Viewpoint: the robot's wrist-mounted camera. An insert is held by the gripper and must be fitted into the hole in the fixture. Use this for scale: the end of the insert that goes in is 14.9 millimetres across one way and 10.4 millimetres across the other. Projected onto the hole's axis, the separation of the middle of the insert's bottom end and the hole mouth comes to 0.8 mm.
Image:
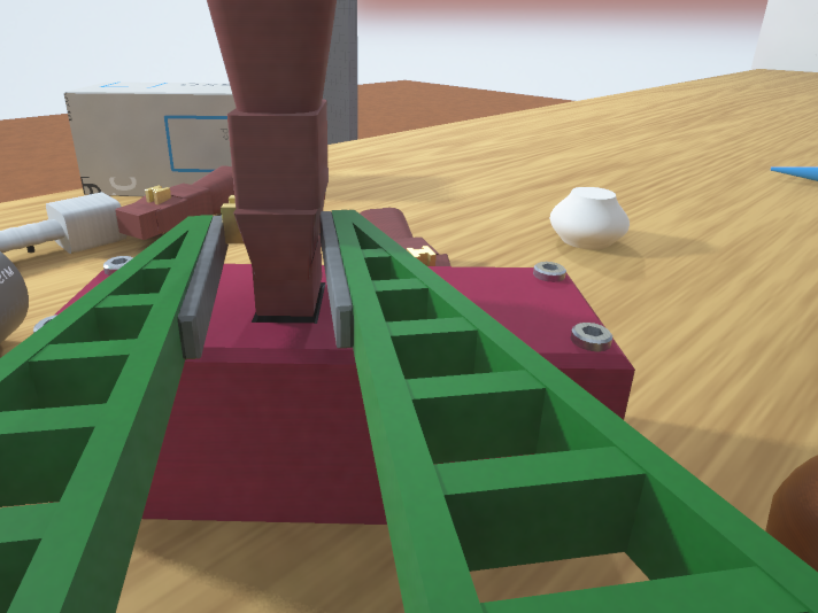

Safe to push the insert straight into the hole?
Yes. It's lined up and straight, so guide it straight in.
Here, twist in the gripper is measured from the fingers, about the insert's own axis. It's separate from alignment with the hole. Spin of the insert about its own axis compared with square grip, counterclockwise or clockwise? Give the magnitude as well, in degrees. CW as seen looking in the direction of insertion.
Clockwise, 9.2°
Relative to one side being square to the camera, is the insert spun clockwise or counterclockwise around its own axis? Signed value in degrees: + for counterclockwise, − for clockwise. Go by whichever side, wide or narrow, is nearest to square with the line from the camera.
-10.1
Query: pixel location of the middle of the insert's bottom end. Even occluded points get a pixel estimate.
(291, 297)
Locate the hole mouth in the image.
(291, 301)
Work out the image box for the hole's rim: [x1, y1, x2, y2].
[255, 283, 322, 321]
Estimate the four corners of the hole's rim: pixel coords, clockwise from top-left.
(270, 283), (322, 283), (314, 321), (255, 320)
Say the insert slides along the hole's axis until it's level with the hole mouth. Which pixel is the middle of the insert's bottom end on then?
(291, 301)
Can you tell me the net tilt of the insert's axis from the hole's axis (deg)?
0.1°
